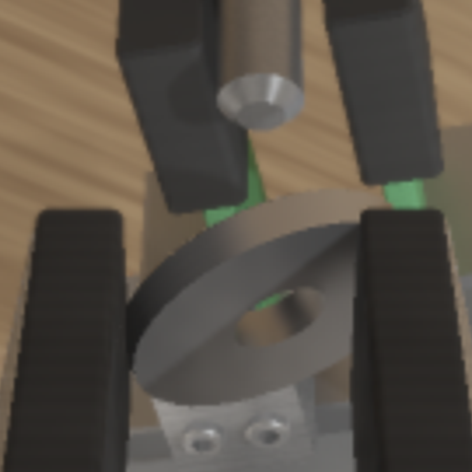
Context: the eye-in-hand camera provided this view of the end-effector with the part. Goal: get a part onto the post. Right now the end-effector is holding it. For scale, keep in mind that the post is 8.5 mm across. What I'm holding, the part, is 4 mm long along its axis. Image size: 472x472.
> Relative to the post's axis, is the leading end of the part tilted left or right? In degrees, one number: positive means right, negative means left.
-22

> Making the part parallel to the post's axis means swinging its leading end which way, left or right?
Right

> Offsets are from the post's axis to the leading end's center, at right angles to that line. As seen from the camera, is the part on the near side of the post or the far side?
far

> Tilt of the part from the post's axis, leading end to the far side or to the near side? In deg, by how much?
Near side, 2°

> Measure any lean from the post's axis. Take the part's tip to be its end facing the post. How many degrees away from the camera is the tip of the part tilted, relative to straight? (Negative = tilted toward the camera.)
-2°
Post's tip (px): (261, 116)
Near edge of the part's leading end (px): (264, 199)
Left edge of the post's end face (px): (236, 116)
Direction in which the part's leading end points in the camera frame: [-0.37, -0.73, 0.57]
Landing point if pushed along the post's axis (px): (262, 164)
